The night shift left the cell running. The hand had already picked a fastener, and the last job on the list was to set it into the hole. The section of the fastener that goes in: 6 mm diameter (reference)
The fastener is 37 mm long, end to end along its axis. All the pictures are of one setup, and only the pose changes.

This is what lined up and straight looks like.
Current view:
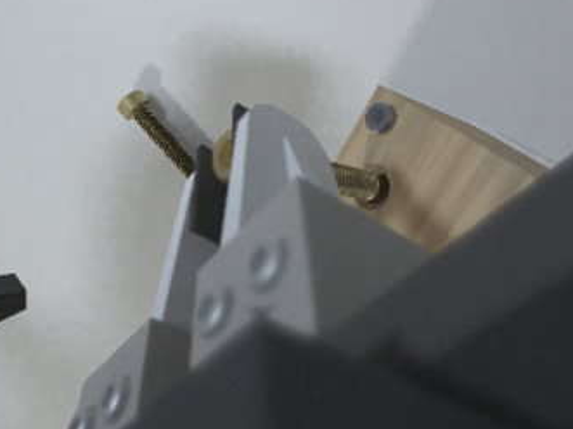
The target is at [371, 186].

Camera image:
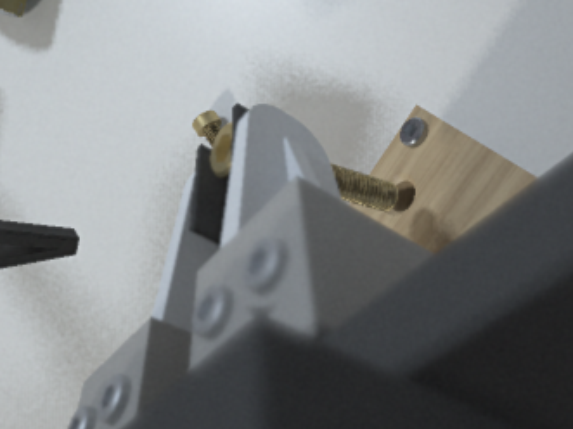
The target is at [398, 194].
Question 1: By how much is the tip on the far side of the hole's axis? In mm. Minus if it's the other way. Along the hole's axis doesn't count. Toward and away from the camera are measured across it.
-9.1
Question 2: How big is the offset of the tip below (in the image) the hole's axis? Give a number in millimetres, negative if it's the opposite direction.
1.5
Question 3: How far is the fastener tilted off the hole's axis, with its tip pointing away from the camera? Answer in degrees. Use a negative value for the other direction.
2

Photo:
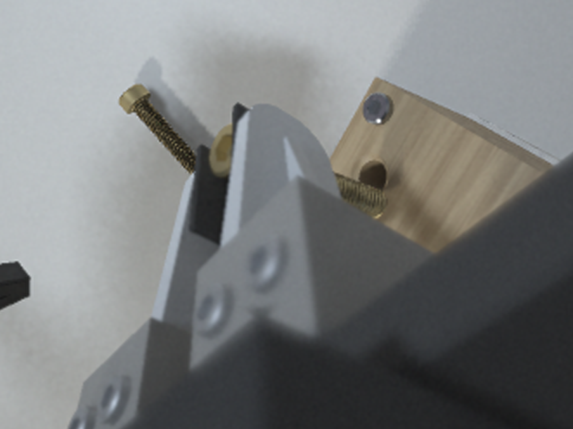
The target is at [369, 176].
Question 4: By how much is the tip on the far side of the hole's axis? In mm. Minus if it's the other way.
-5.3
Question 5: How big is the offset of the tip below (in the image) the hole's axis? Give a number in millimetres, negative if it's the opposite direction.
5.3
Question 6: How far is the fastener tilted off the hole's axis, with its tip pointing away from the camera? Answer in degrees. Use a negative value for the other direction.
-7

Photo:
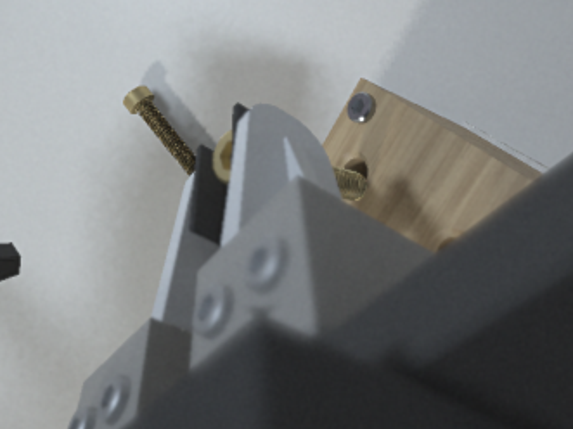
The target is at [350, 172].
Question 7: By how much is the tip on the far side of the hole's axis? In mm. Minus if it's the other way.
-3.6
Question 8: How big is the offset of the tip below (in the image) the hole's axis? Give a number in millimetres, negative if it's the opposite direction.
2.5
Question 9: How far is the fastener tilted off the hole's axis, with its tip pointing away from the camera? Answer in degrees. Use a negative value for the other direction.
8

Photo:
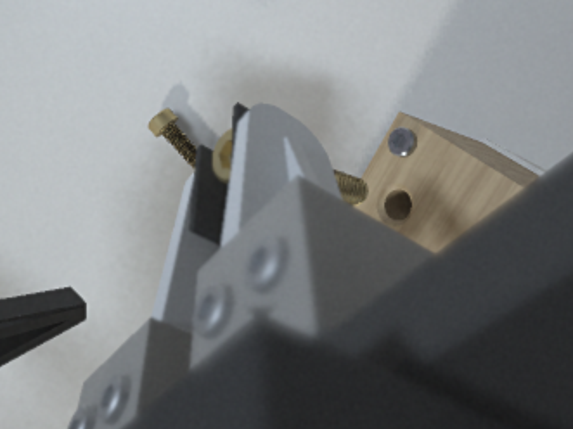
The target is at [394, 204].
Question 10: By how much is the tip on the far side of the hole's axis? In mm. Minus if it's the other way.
-1.0
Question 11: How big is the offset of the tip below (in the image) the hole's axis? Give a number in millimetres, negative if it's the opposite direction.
-1.2
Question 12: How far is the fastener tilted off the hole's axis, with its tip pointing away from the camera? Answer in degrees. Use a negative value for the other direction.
3

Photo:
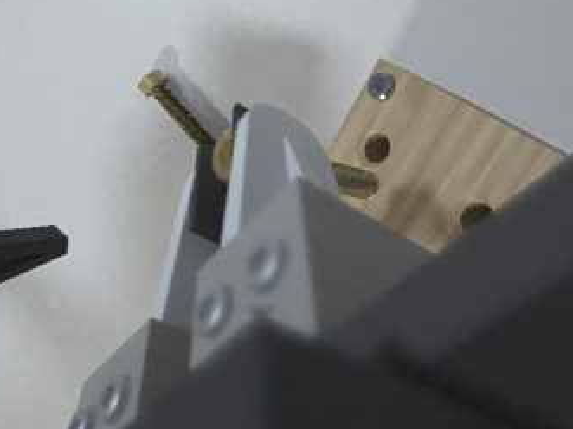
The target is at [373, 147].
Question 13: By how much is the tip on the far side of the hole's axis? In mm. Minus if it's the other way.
-9.8
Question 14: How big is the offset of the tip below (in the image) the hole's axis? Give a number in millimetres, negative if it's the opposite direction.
8.2
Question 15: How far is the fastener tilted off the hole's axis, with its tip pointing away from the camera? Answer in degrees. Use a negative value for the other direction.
0

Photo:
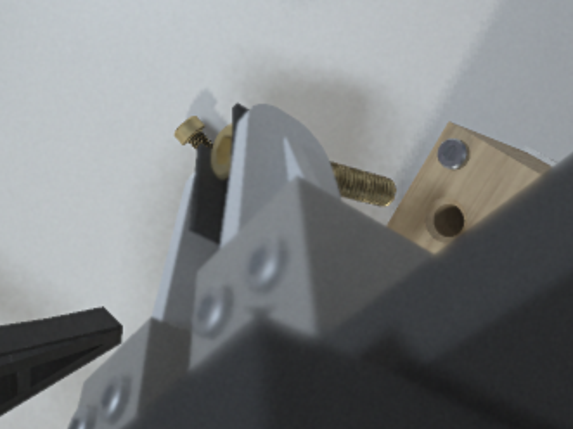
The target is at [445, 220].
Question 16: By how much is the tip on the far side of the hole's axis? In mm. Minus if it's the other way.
2.8
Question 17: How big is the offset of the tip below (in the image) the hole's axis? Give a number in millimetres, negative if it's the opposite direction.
-3.4
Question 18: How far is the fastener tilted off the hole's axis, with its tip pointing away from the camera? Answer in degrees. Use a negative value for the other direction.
-10

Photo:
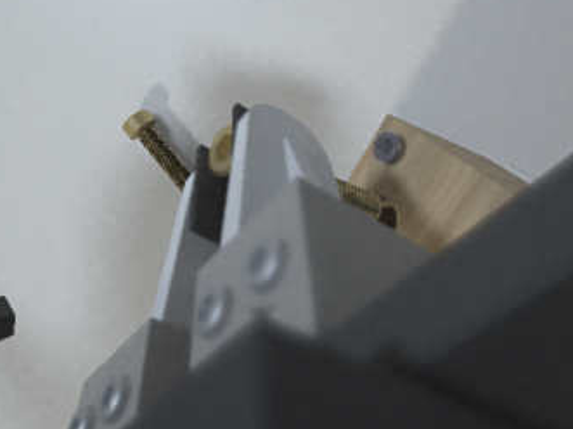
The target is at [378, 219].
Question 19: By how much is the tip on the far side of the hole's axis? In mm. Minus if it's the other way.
1.9
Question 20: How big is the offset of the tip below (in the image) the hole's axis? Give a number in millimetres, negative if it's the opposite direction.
-1.6
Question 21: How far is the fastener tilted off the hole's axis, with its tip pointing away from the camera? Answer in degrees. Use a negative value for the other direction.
-4
